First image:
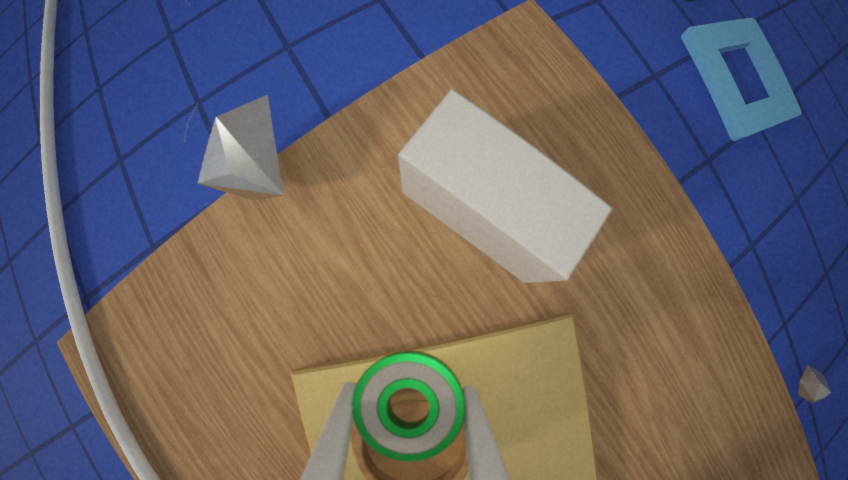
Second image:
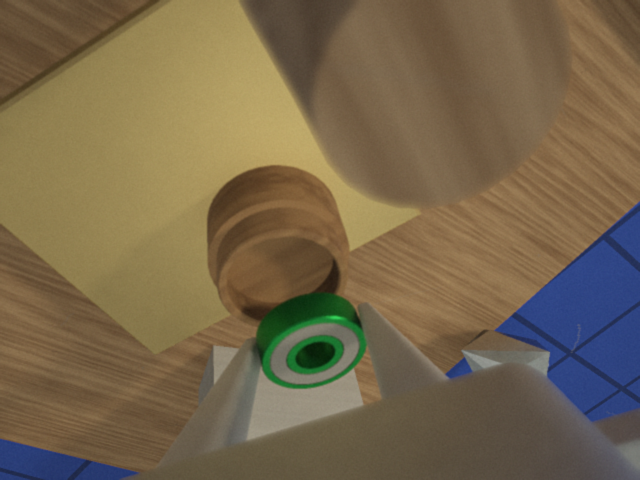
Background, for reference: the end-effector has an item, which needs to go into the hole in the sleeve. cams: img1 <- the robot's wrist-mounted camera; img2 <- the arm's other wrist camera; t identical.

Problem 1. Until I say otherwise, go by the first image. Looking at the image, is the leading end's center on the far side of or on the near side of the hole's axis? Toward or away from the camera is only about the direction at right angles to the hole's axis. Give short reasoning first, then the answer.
The first image: leading end at (410, 402), hole at (414, 449)
The second image: leading end at (307, 330), hole at (283, 283)
Let g be the gap along the axis, d the offset away from the first image's camera, and s the offset to the right in the first image
s ≈ -1.0 mm
In the first image it looks -11.4 mm out along the axis: 0.36 g + 0.93 d + 0.01 s = -11.4
In the second image it looks 11.9 mm out along the axis: 0.66 g - 0.74 d + 0.15 s = 11.9
Solving: g = 3.2 mm, d = -13.5 mm
Answer: near side
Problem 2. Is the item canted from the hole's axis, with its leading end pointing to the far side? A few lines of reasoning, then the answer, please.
Leading end at (410, 402)
10 mm back along its center line: (407, 410)
If it were straight, that would be at (410, 414)
The difference has a component of 3.6 px to the near side
At about 4.4 px/mm, that's 3.6 / 4.4 = 0.8 mm
Its tail end leans asin(0.8 / 10) = 5° that way, so its leading end points to the far side
Answer: yes
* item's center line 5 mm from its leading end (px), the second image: (312, 346)
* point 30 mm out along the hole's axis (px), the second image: (301, 386)
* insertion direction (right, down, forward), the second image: [-0.16, -0.60, 0.79]
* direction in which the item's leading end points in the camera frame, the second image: [-0.25, -0.63, 0.74]
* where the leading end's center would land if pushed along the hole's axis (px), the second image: (305, 320)
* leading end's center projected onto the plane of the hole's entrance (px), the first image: (410, 399)
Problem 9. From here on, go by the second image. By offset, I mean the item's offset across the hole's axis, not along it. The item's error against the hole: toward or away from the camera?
Away
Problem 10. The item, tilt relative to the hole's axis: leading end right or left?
left
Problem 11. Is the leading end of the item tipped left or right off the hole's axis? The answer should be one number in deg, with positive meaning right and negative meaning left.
-5
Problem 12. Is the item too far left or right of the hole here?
right
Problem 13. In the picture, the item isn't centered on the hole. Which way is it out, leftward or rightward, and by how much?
Rightward, 3.5 mm
